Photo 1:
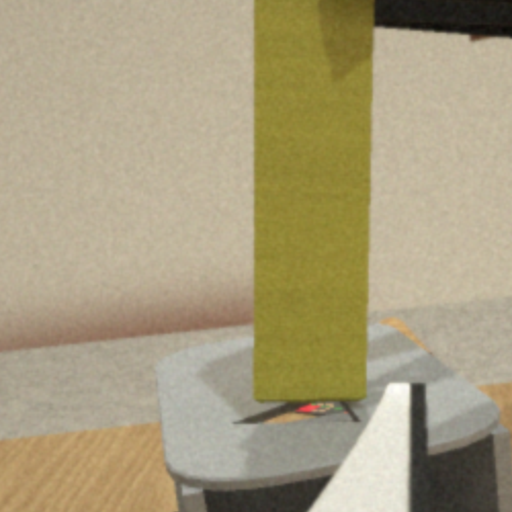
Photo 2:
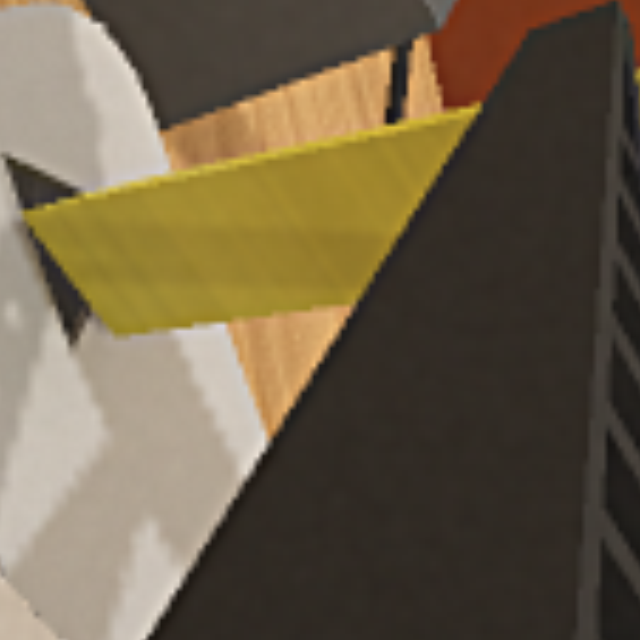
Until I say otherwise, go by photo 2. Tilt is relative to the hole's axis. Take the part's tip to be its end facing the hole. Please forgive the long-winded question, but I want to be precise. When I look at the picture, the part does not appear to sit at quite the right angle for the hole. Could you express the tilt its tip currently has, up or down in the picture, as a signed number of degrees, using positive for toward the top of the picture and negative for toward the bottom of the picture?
+5°
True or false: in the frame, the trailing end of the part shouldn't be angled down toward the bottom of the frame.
True
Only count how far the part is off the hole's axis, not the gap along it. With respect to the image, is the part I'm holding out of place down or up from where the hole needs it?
down
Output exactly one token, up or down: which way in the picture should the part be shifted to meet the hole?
up
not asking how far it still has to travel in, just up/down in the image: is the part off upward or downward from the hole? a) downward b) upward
a
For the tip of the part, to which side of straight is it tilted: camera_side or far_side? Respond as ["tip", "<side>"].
["tip", "far_side"]
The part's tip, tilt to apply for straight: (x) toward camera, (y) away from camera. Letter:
x
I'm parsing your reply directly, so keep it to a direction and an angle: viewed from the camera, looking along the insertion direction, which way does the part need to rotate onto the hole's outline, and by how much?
clockwise 29°
